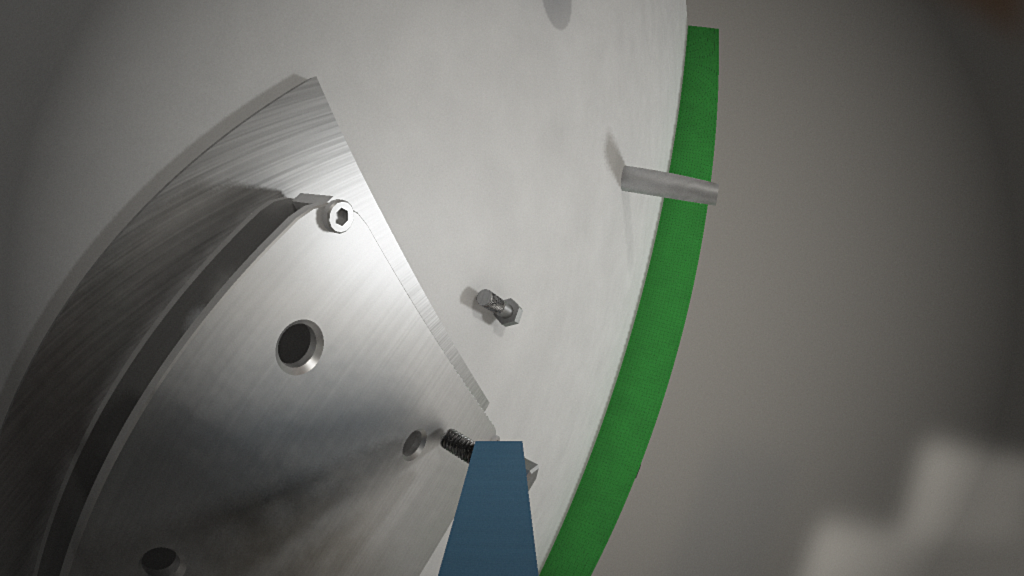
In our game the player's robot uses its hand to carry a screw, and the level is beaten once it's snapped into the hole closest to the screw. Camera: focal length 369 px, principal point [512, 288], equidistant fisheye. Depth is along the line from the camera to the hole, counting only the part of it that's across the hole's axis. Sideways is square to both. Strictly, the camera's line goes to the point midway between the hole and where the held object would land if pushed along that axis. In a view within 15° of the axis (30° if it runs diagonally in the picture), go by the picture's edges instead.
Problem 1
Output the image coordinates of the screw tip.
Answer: [446, 437]
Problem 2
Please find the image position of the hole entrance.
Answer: [414, 445]
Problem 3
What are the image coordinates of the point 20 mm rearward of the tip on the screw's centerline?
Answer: [494, 466]
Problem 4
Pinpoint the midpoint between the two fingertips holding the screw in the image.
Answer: [499, 460]
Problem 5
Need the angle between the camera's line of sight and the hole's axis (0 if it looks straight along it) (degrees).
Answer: 59.3
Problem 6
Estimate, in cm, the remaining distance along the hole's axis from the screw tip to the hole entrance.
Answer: 0.22 cm
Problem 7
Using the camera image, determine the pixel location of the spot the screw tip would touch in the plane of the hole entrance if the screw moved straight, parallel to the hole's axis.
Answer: [441, 434]
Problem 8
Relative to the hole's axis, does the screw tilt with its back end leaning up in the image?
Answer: no
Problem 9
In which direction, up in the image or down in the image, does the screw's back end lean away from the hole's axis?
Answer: down
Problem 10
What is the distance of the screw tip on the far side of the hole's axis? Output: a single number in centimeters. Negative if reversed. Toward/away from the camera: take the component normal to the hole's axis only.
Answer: 1.27
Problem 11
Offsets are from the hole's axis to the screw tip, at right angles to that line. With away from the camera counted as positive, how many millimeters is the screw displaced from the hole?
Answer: 12.7 mm
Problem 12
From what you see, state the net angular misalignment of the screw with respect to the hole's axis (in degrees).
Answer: 4.8
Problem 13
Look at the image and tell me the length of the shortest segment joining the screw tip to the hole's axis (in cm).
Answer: 1.47
